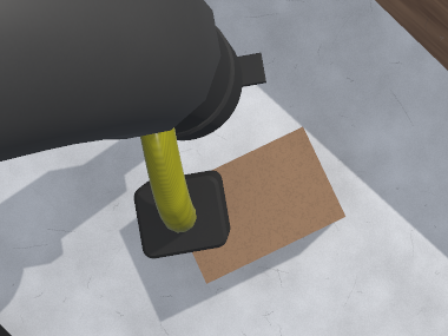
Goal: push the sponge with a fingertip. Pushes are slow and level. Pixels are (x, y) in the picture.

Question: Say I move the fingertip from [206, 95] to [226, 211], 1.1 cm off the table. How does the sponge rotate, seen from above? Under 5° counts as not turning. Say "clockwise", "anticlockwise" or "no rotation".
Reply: anticlockwise
